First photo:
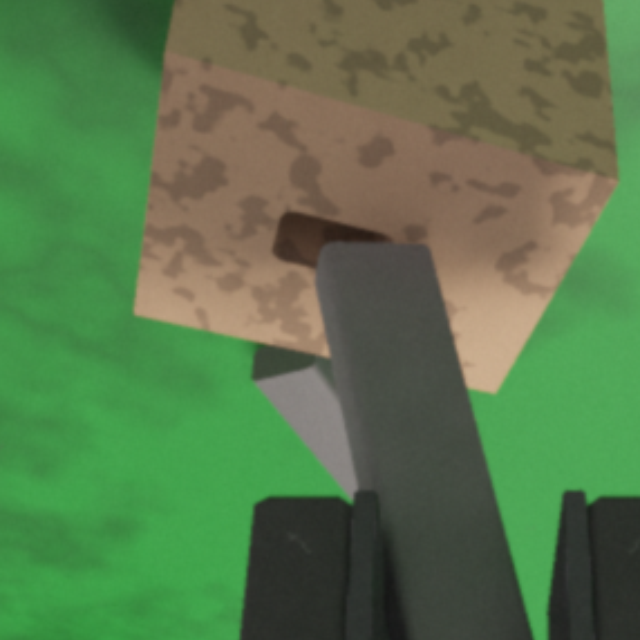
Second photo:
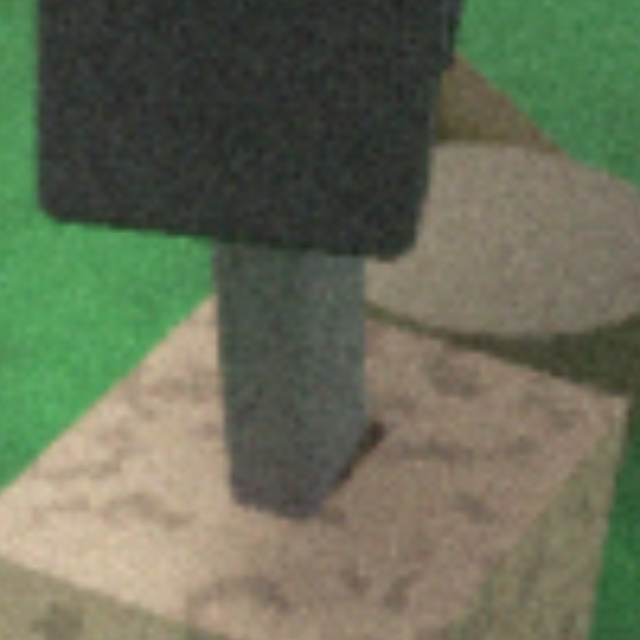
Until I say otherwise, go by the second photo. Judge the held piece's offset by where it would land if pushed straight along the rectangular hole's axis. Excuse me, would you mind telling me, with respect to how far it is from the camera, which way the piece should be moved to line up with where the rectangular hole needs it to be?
Farther from the camera

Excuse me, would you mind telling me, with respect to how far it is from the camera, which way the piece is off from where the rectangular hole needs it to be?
Too near the camera

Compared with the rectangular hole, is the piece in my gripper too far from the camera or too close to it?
It's too close to the camera.

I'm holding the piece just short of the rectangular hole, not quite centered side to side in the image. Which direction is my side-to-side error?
Leftward.

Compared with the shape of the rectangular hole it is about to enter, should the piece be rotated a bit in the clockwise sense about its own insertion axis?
Yes

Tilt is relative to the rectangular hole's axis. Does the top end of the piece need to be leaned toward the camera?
No

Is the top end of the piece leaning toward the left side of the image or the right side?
Left side

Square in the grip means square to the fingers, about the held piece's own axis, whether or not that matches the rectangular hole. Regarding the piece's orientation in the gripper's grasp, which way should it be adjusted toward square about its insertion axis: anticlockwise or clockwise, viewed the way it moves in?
Anticlockwise
